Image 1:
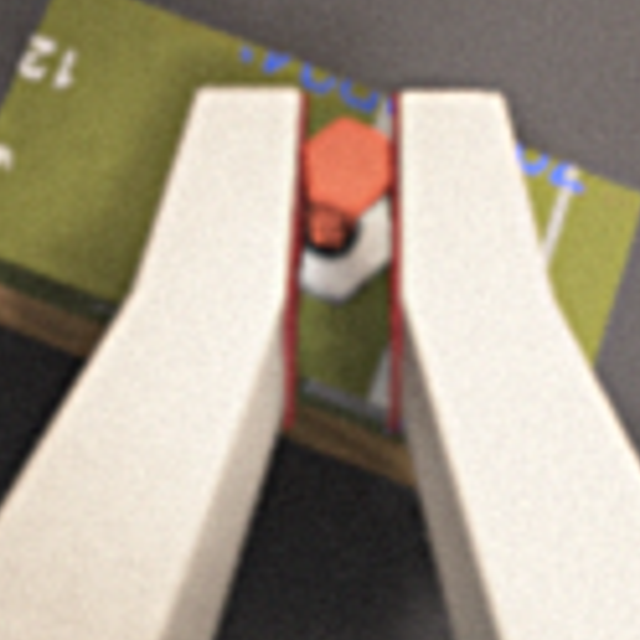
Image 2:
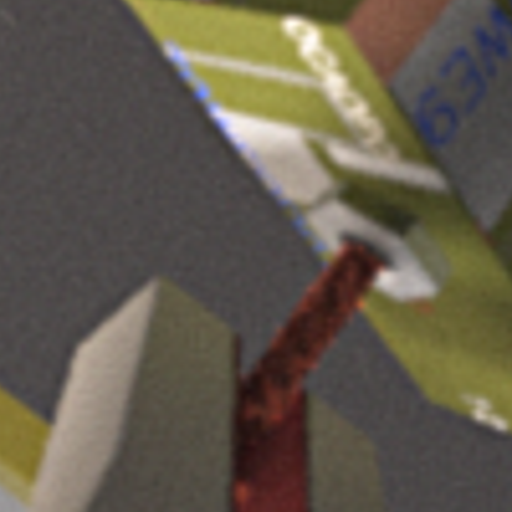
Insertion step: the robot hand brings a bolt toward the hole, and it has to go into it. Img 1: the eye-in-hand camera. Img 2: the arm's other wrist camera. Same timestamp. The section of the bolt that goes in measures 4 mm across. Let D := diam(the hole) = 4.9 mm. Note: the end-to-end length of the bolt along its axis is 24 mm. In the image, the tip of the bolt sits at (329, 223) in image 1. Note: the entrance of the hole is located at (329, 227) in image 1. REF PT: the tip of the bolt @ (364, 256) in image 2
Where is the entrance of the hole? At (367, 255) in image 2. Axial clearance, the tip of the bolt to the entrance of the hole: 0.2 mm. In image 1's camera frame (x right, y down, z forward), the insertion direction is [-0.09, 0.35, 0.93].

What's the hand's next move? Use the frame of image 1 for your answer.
It's lined up and straight, so slide it straight in.
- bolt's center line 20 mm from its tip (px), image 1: (346, 174)
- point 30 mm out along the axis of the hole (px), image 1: (357, 151)
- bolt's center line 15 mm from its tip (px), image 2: (252, 407)
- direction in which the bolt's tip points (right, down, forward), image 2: [0.58, -0.74, 0.34]
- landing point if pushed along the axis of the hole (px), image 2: (365, 255)
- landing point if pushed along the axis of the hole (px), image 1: (329, 223)
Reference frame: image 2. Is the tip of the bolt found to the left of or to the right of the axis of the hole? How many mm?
left, 0.1 mm
